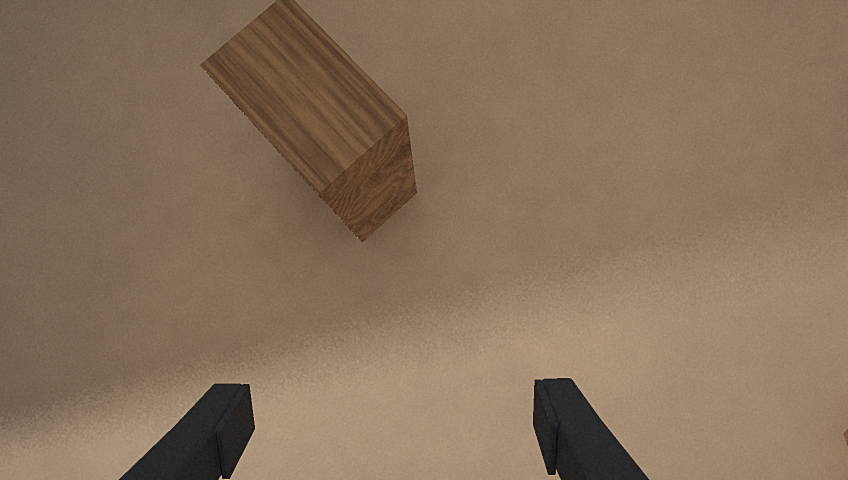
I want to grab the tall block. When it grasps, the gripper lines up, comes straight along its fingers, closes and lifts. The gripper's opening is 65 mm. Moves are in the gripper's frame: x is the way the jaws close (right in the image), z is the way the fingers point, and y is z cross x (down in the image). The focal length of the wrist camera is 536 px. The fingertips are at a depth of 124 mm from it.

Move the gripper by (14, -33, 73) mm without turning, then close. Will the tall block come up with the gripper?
No.
